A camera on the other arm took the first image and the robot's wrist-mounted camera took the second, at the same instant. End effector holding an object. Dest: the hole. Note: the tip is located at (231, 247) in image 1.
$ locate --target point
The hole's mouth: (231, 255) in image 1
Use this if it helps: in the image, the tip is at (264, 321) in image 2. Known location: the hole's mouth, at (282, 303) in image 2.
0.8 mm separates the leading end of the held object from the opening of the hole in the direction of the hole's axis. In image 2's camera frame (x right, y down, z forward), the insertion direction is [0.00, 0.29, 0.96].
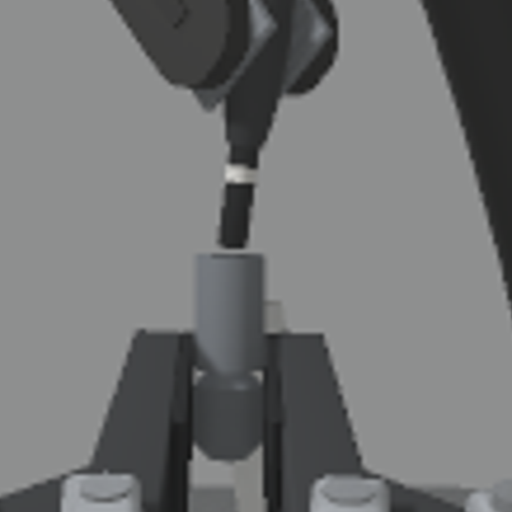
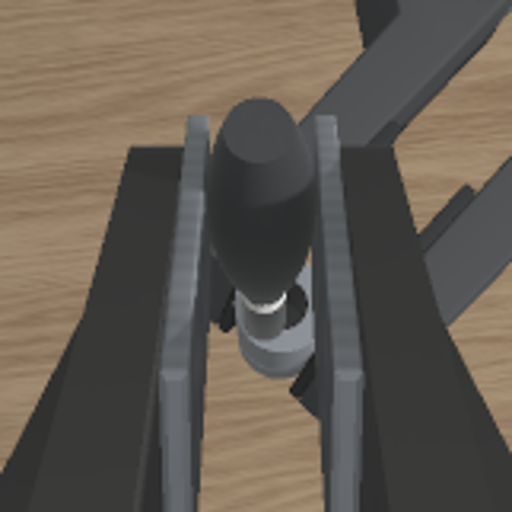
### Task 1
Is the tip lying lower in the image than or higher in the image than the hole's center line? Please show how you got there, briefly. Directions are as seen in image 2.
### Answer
Tip at (264, 321), hole at (282, 303)
Gap along the axis ≈ 0.8 mm
Pushed straight in, it lands at (264, 322)
Its miss has a component of 18.6 px down in the image
Scale that way ≈ 11.43 px/mm
Offset = 18.6 / 11.43 = 1.6 mm
=> lower

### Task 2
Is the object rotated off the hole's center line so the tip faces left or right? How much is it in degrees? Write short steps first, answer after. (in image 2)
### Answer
Tip at (264, 321)
30 mm back along its center line: (260, 190)
If it were straight, that would be at (265, 256)
The difference has a component of 4.9 px left
At about 14.72 px/mm, that's 4.9 / 14.72 = 0.3 mm
Its tail end leans asin(0.3 / 30) = 1° that way, so its tip points right
=> right, 1°

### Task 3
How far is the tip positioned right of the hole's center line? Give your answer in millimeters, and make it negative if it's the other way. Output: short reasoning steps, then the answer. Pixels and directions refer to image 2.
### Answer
Tip at (264, 321), hole at (282, 303)
Gap along the axis ≈ 0.8 mm
Pushed straight in, it lands at (264, 322)
Its miss has a component of 17.7 px left
Scale that way ≈ 11.37 px/mm
Offset = 17.7 / 11.37 = 1.6 mm
=> -1.6

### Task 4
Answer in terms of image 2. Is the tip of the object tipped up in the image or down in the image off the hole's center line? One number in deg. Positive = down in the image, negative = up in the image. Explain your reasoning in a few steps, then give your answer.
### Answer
Tip at (264, 321)
30 mm back along its center line: (260, 190)
If it were straight, that would be at (265, 256)
The difference has a component of 66.9 px up in the image
At about 14.54 px/mm, that's 66.9 / 14.54 = 4.6 mm
Its tail end leans asin(4.6 / 30) = 9° that way, so its tip points down in the image
=> 9
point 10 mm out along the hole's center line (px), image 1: (232, 171)
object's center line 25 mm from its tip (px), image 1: (258, 42)
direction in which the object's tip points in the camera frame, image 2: [0.01, 0.43, 0.90]
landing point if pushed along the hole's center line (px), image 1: (231, 254)

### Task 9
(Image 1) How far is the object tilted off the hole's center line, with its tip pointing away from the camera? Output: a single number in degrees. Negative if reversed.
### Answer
6

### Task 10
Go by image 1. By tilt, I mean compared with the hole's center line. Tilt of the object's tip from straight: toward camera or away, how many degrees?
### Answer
Away, 6°

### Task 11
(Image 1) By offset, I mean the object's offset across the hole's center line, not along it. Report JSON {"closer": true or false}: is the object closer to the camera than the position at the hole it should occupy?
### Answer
{"closer": false}

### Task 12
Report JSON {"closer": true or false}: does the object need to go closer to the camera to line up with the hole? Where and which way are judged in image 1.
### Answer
{"closer": true}
